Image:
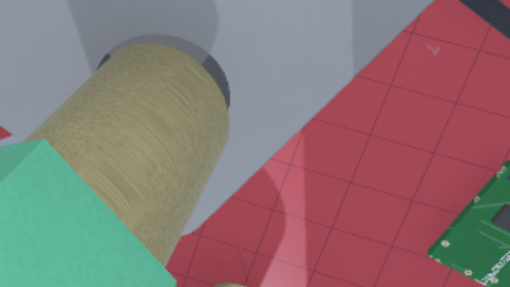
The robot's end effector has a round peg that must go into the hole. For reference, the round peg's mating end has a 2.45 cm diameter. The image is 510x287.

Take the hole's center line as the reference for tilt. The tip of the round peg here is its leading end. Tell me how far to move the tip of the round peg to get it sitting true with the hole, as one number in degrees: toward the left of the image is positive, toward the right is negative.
18°

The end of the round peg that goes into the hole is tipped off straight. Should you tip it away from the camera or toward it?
toward
